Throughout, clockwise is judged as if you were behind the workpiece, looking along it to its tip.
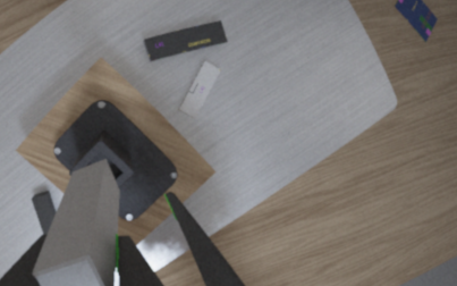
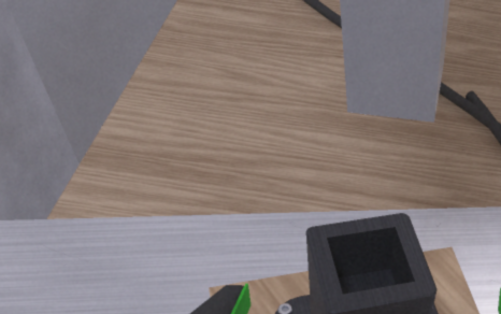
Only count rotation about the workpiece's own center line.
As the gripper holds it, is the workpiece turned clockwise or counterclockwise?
counterclockwise
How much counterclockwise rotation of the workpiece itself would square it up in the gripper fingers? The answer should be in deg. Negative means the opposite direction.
-24
